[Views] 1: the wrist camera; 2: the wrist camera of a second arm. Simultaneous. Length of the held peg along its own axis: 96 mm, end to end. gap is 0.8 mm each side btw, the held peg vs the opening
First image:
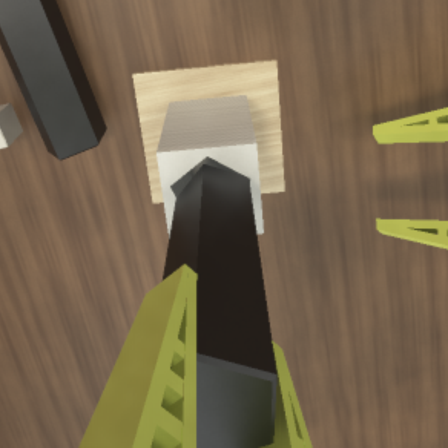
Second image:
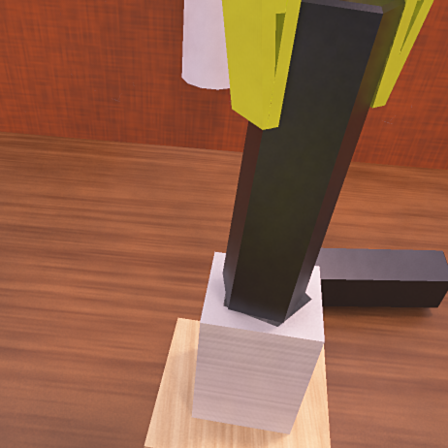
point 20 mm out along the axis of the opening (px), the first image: [211, 222]
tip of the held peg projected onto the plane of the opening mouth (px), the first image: [216, 196]
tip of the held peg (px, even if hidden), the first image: [216, 197]
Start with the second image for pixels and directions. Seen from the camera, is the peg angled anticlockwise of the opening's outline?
Yes
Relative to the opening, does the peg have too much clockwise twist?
No.
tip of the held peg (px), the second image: [260, 293]
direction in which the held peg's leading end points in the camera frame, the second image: [-0.08, 0.73, 0.68]
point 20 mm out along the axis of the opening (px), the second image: [273, 250]
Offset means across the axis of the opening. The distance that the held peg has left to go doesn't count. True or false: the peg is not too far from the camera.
True
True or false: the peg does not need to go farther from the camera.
False
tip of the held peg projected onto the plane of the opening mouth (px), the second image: [260, 294]
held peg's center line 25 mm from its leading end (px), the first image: [215, 231]
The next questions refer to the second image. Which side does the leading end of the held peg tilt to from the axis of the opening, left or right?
left
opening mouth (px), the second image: [264, 292]
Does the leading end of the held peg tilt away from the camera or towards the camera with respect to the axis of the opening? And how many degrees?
1° towards
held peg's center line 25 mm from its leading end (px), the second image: [274, 239]
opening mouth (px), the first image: [211, 194]
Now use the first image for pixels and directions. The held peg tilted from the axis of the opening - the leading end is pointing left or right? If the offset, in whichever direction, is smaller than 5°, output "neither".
neither
